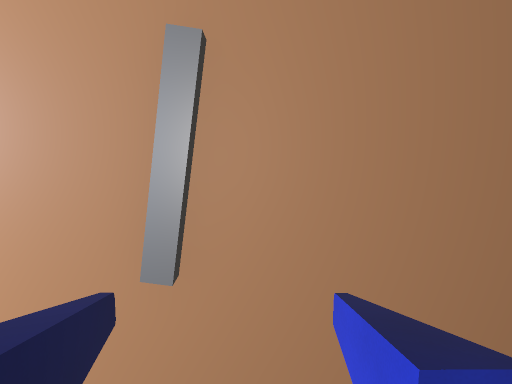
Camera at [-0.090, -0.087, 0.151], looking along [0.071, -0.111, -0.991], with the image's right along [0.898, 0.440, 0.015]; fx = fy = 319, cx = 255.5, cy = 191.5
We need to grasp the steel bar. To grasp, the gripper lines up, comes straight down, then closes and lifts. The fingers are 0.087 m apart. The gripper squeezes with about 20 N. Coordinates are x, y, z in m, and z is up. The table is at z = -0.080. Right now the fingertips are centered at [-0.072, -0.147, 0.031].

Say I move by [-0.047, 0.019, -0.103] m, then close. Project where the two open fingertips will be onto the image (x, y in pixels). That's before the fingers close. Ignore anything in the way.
[125, 184] and [249, 185]

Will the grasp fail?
No
